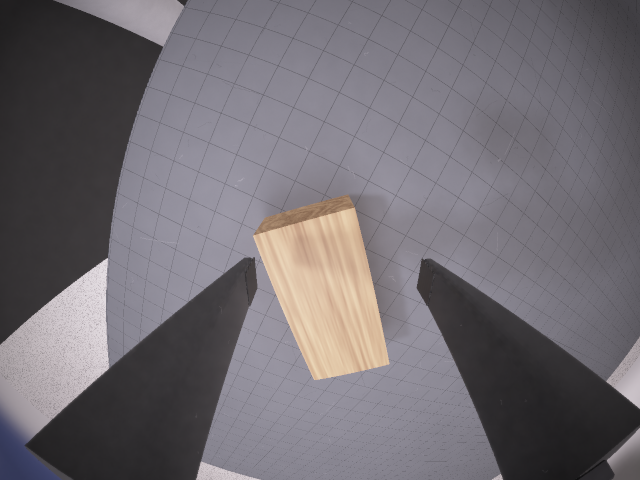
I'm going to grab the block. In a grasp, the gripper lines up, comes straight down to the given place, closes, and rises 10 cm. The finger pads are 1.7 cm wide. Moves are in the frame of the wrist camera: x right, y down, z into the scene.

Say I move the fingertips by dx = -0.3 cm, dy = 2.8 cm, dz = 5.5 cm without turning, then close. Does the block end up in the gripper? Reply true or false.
true

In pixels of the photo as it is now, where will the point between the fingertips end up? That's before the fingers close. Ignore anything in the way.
(328, 304)

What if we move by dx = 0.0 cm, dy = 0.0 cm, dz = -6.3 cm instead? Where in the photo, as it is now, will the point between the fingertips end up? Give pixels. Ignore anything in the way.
(355, 303)

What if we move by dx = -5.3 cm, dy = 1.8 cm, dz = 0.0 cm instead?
(234, 307)
